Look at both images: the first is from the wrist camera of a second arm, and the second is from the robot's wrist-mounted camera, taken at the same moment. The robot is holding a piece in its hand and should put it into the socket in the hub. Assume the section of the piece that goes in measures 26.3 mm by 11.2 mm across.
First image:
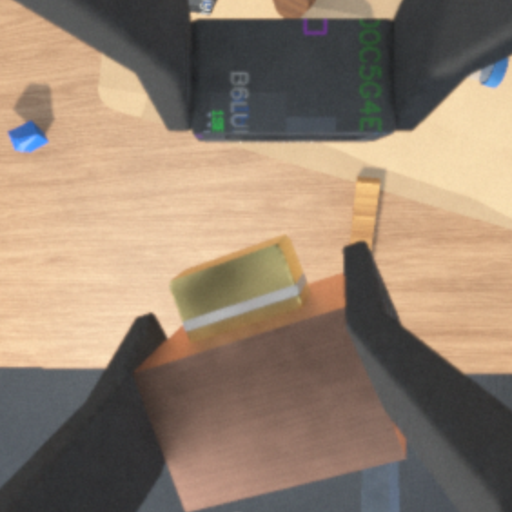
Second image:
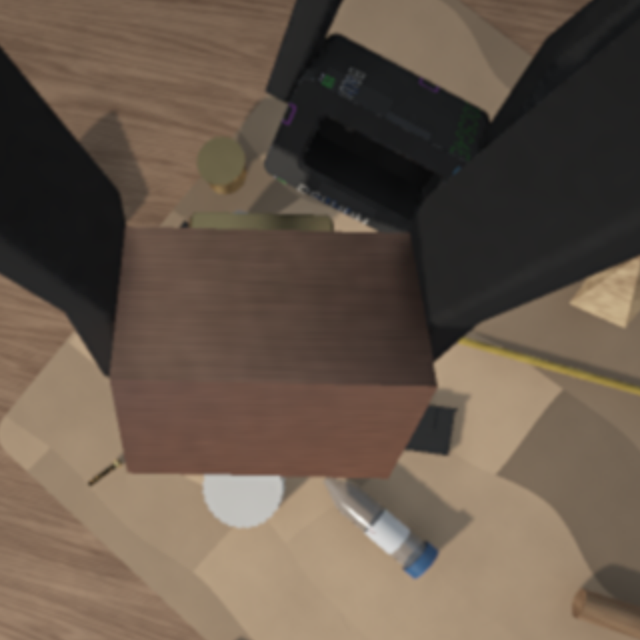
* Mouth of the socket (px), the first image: (294, 137)
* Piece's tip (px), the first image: (228, 257)
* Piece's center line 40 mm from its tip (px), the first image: (296, 432)
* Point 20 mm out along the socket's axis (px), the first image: (294, 235)
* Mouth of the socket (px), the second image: (368, 172)
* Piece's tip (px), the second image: (259, 234)
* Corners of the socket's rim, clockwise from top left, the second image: (322, 116), (443, 180), (412, 224), (299, 165)
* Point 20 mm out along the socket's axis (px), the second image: (345, 228)
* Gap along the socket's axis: 25.1 mm
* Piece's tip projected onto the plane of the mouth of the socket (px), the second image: (296, 166)
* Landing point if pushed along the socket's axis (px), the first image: (228, 140)

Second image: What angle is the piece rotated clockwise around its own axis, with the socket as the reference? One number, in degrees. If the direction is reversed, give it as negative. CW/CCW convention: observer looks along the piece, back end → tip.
-15.3

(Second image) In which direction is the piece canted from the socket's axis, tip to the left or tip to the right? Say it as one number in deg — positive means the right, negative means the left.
-21.2

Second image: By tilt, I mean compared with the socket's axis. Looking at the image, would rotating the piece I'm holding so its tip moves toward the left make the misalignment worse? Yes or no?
Yes

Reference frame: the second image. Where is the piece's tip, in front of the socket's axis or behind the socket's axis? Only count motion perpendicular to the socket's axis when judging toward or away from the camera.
Behind

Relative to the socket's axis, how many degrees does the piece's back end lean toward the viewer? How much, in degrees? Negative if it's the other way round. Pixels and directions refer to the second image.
-2.5

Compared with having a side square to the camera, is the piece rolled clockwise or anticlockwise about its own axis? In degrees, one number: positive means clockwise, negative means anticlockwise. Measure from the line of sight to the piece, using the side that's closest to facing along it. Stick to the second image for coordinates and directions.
5.7

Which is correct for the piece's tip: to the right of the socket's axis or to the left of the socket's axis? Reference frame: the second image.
Left

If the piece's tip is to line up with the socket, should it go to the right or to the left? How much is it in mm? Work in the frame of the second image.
Right, 14.0 mm
